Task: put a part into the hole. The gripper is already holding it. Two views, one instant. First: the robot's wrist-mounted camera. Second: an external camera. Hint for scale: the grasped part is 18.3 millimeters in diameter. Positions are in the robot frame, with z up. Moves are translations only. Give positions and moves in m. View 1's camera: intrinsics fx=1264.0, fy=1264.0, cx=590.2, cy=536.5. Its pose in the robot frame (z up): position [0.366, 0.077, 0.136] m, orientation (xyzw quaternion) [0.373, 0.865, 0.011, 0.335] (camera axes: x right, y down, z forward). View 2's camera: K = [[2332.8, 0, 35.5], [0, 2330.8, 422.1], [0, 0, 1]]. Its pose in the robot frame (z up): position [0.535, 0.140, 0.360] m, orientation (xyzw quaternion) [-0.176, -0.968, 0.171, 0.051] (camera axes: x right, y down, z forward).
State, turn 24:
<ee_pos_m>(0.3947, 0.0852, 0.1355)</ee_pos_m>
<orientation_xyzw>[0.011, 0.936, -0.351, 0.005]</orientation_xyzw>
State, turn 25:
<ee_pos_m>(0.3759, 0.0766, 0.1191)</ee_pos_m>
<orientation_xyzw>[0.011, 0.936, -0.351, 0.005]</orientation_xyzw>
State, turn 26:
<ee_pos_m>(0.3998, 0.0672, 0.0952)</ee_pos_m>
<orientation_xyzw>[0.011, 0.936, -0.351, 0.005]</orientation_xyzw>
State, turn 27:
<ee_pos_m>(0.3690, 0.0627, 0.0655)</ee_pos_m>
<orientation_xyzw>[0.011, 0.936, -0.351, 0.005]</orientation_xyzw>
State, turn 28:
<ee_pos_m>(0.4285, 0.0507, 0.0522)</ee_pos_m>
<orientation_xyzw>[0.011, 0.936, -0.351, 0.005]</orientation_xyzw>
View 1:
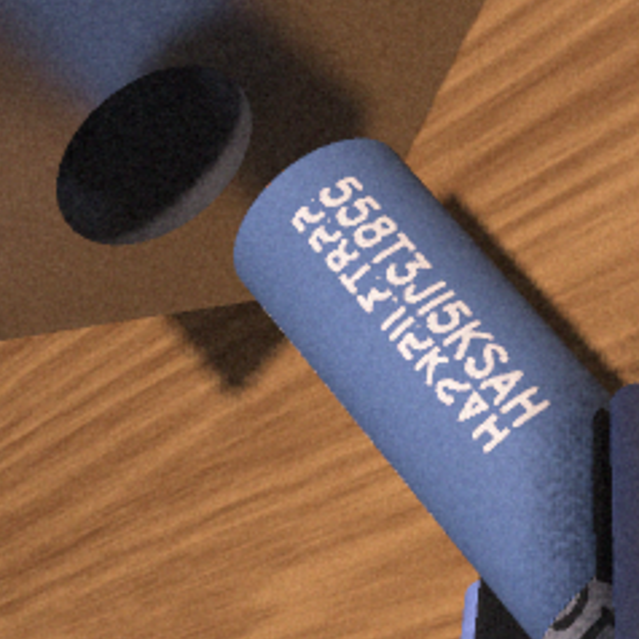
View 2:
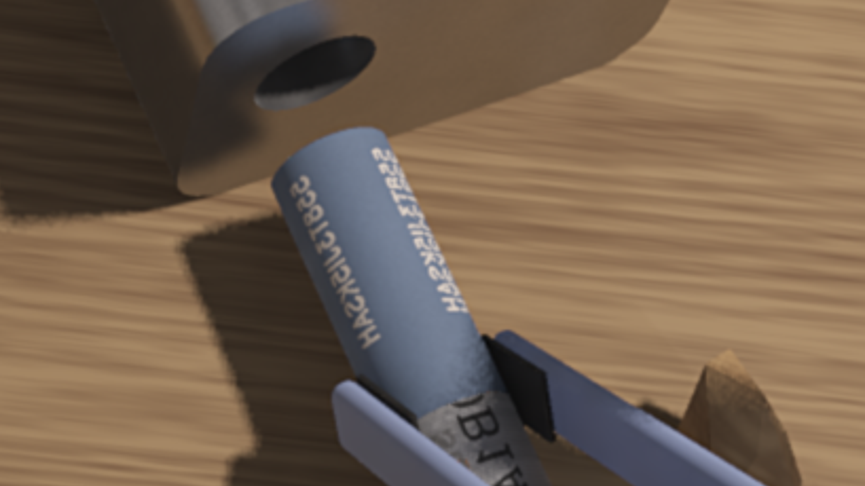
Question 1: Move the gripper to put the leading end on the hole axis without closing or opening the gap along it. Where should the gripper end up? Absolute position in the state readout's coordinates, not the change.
(0.4285, 0.0507, 0.0637)

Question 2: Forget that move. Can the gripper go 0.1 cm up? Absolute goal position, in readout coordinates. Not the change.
(0.4285, 0.0507, 0.0532)
